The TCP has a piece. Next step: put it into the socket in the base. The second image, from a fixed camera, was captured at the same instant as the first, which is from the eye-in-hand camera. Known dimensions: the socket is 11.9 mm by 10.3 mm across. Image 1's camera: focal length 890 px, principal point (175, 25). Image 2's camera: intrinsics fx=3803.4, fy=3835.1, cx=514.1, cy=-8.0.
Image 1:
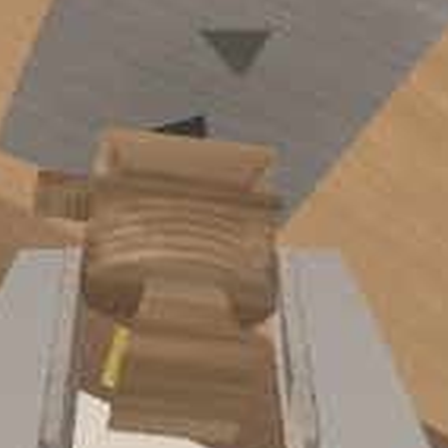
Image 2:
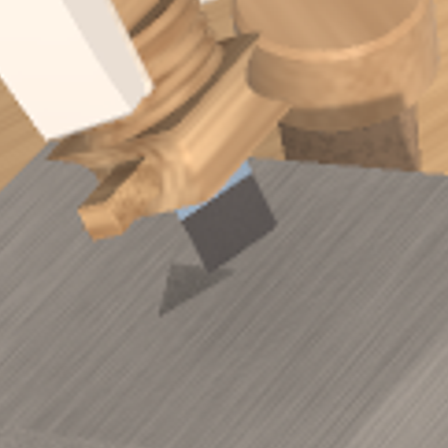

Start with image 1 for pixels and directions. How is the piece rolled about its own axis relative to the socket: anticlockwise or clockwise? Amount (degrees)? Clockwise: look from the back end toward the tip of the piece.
Anticlockwise, 13°
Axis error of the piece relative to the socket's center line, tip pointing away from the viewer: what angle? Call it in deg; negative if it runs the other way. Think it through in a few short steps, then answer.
If it were straight, the piece would be seen about 46° from end-on
It's seen about 39° from end-on
Its back end leans 46 - 39 = 7° toward the viewer, so its tip points away from the viewer
So: 7
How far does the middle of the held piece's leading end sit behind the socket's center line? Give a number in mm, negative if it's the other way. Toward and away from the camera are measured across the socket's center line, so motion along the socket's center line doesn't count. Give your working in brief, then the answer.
Image 1: tip at (178, 137), socket at (237, 47)
Image 2: tip at (231, 247), socket at (189, 283)
Let g be the gap along the axis, d the offset away from image 1's camera, and s the offset to the right in image 1
s ≈ -6.4 mm
In image 1 it looks 15.6 mm out along the axis: 0.64 g + 0.77 d + 0.03 s = 15.6
In image 2 it looks 1.6 mm out along the axis: 0.86 g - 0.3 d + 0.41 s = 1.6
Solving: g = 9.4 mm, d = 12.7 mm
So: 12.7
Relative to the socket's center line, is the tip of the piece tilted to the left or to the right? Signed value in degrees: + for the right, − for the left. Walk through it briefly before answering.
Tip at (178, 137)
30 mm back along its center line: (179, 286)
If it were straight, that would be at (143, 300)
The difference has a component of 32.3 px to the right
At about 7.7 px/mm, that's 32.3 / 7.7 = 4.2 mm
Its back end leans asin(4.2 / 30) = 8° that way, so its tip points to the left
So: -8
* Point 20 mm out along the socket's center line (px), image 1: (222, 138)
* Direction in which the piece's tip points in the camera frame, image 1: [0.00, -0.53, 0.85]
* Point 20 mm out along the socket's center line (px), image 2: (129, 158)
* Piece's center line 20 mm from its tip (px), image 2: (161, 109)
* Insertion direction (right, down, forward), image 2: [0.33, 0.81, 0.48]
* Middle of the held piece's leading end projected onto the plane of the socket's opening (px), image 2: (258, 306)
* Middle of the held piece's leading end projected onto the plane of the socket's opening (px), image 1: (187, 97)
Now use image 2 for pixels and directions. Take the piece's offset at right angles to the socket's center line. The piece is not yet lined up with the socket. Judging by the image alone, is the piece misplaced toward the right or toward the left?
Toward the right
